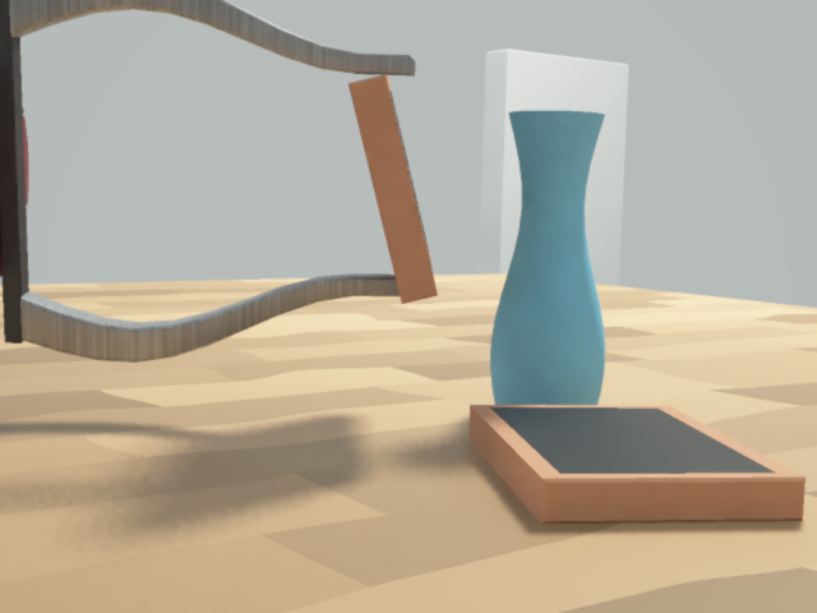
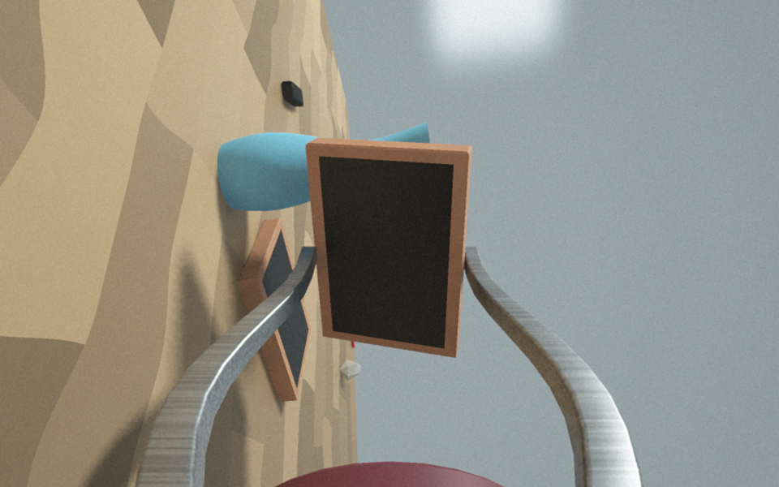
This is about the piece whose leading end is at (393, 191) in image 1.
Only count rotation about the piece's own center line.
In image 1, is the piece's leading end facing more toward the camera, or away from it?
Toward
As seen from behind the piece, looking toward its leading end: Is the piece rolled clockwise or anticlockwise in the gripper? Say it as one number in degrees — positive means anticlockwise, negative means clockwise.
-15
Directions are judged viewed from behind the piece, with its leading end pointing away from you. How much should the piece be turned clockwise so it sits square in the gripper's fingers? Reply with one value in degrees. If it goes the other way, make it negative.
-15
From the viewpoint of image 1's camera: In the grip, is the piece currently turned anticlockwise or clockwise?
Anticlockwise
